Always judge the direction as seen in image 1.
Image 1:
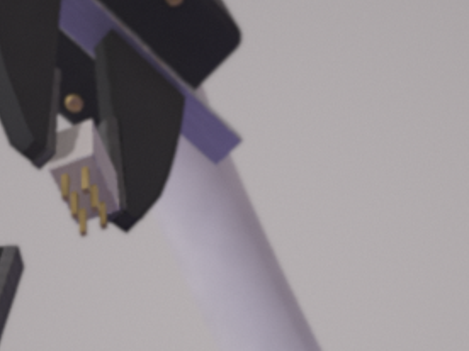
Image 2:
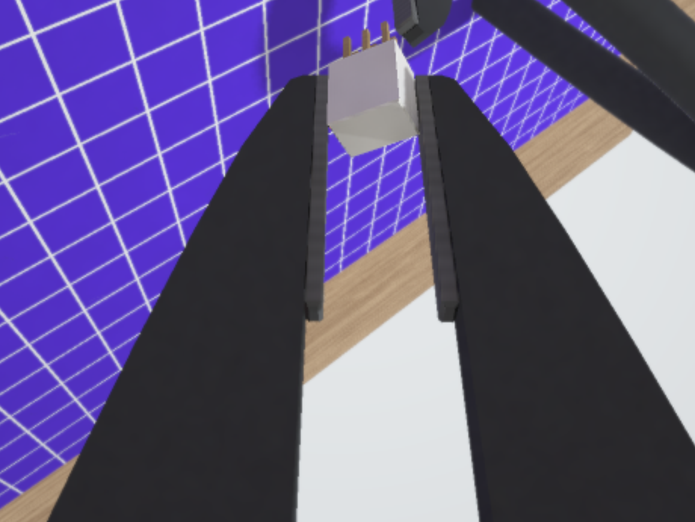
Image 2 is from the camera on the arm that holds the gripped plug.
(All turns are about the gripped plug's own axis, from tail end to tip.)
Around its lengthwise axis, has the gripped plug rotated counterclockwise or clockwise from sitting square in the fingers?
clockwise
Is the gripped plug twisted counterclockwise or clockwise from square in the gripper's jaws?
clockwise
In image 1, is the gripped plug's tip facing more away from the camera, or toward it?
toward
